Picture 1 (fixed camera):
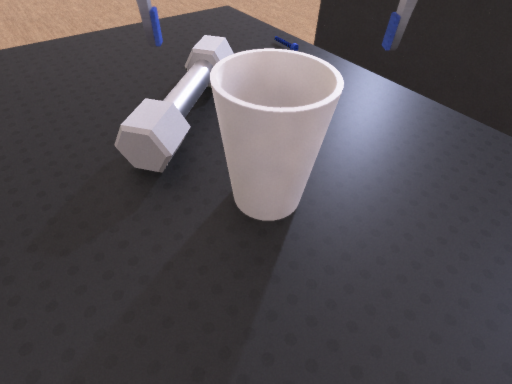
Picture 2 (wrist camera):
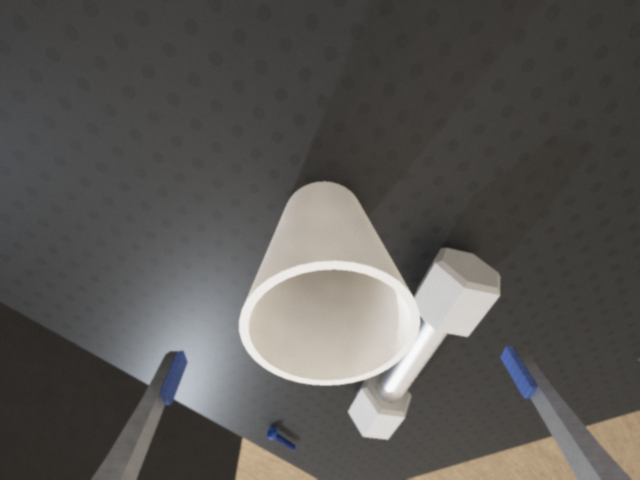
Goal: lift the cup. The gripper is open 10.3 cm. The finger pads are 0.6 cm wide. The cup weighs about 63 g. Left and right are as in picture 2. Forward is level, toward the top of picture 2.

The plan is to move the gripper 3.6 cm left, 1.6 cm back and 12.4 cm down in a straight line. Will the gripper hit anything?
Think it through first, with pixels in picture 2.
Path of the gripper's tip: (345, 353) to (275, 215)
Height above the table: 11.7 cm to -0.7 cm
After 7.8 cm, a finger hits the cup at (417, 331).
Answer: Yes
